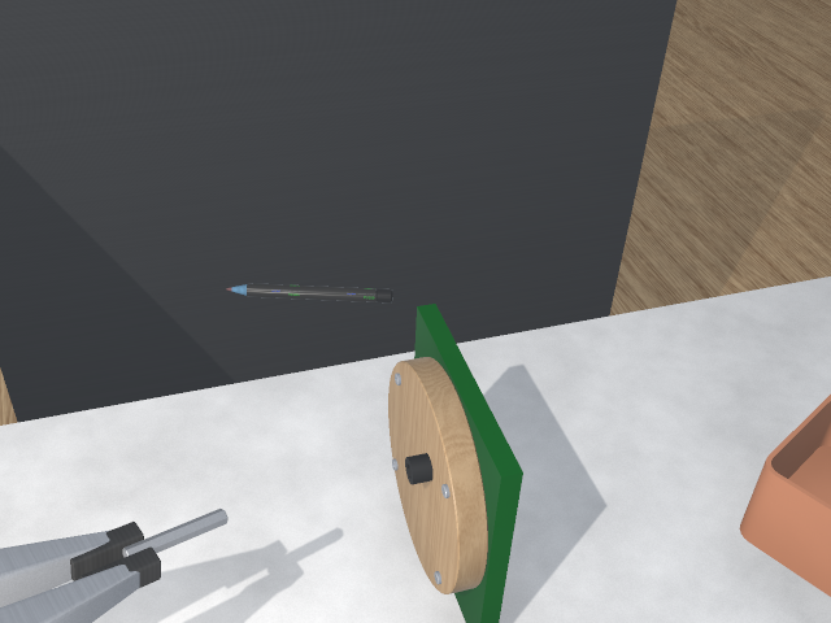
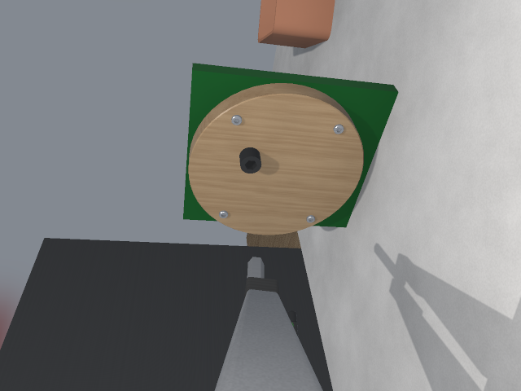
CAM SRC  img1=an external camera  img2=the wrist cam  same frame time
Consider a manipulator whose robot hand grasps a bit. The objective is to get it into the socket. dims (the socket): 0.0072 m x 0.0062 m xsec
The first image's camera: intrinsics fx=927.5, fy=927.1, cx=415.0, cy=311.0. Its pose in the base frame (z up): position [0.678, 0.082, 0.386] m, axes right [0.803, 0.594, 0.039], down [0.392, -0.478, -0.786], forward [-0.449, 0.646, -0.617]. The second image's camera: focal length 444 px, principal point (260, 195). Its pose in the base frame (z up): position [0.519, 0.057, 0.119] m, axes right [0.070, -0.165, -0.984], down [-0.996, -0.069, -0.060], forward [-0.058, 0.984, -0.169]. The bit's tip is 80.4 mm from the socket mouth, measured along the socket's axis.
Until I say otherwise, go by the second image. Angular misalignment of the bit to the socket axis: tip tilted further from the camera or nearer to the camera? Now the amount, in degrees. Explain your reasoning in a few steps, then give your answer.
Tip at (255, 263)
10 mm back along its center line: (255, 274)
If it were straight, that would be at (258, 281)
The difference has a component of 6.0 px nearer to the camera
At about 1.58 px/mm, that's 6.0 / 1.58 = 3.8 mm
Its tail end leans asin(3.8 / 10) = 22° that way, so its tip points further from the camera
So: Further, 22°
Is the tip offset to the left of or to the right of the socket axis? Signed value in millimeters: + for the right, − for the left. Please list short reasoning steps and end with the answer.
Tip at (255, 263), socket at (250, 165)
Gap along the axis ≈ 80.4 mm
Pushed straight in, it lands at (244, 153)
Its miss has a component of 5.4 px to the left
Scale that way ≈ 1.77 px/mm
Offset = 5.4 / 1.77 = 3.1 mm
So: -3.1
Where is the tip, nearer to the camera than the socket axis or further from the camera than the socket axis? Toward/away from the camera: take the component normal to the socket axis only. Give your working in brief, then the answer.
The second image: tip at (255, 263), socket at (250, 165)
The first image: tip at (224, 515), socket at (409, 471)
Let g be the gap along the axis, d the offset away from the second image's camera, and s the offset to the right in the second image
s ≈ -3.1 mm
In the second image it looks 41.0 mm out along the axis: 0.6 g + 0.8 d + 0.01 s = 41.0
In the first image it looks 76.5 mm out along the axis: 0.98 g + 0.17 d + 0.13 s = 76.5
Solving: g = 80.0 mm, d = -8.7 mm
So: Nearer
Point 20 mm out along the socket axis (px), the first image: (364, 480)
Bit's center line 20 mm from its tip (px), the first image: (178, 534)
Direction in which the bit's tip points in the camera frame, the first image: [0.77, -0.24, 0.58]
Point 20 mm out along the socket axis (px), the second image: (253, 187)
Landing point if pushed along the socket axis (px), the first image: (414, 476)
